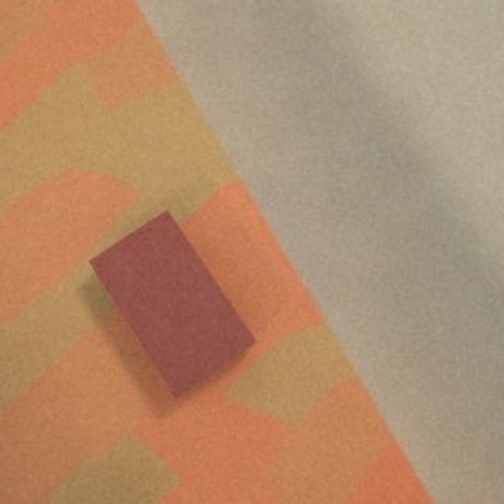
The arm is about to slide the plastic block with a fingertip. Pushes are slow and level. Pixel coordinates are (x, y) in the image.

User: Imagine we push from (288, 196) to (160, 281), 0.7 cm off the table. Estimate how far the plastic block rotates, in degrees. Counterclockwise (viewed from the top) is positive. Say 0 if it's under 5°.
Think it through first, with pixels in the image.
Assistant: In the image, it goes mostly left.
The center of mass is at (173, 302).
The push's line passes above the center of mass.
Pushing left, above the center of mass, turns it counterclockwise.
Answer: 22
